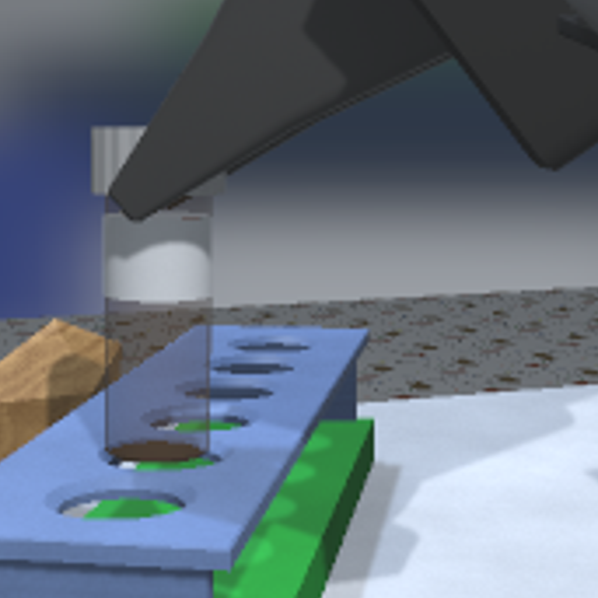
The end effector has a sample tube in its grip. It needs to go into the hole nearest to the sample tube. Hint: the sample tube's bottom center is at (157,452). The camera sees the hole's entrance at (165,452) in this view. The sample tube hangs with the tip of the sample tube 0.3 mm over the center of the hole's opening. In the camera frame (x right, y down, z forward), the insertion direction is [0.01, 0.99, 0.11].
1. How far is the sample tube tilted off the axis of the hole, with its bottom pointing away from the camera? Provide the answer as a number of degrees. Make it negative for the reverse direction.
-1
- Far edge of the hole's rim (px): (165,438)
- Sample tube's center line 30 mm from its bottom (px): (158,279)
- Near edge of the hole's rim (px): (165,467)
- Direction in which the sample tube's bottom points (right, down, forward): [-0.01, 1.00, 0.10]
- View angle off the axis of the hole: 76°
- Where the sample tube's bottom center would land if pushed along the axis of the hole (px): (157,454)
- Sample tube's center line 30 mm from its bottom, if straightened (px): (154,280)
